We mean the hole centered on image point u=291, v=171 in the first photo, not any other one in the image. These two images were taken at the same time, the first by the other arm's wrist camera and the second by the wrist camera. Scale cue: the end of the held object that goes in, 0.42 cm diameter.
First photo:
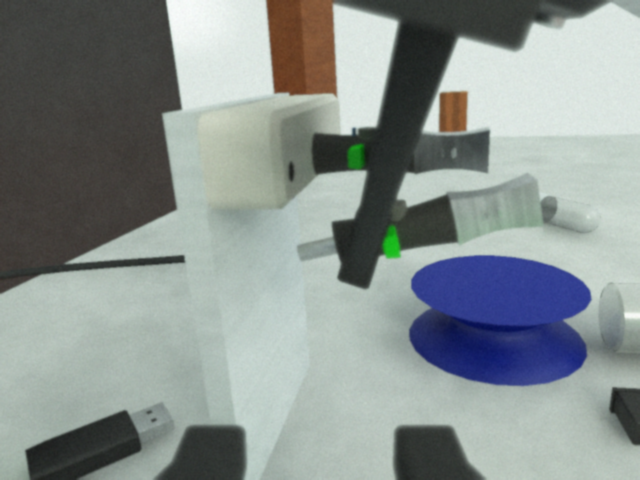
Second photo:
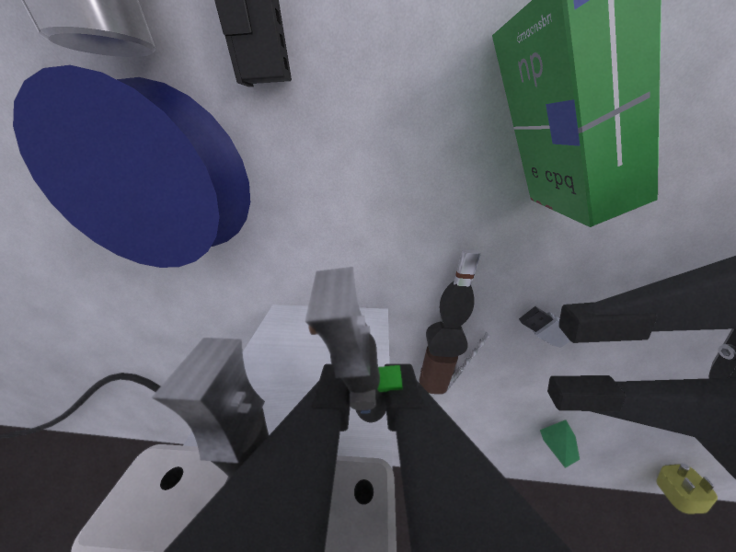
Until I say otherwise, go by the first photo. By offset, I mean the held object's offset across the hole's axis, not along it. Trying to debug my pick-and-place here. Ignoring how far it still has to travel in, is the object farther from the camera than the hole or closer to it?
Farther

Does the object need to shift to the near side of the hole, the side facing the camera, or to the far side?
near

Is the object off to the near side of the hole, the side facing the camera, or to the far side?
far

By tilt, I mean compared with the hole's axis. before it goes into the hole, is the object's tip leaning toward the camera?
yes

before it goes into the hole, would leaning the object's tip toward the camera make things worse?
yes

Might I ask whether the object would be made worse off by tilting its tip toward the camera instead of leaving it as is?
Yes

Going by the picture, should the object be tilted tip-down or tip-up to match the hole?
tip-up

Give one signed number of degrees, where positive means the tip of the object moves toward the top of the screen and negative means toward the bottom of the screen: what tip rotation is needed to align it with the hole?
14

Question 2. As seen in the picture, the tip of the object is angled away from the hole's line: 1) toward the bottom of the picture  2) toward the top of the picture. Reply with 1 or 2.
1

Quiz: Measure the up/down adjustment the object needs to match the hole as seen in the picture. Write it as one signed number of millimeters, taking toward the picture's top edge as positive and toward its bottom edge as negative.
+19.0 mm

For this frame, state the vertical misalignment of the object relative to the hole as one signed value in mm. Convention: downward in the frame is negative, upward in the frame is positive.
-19.0 mm
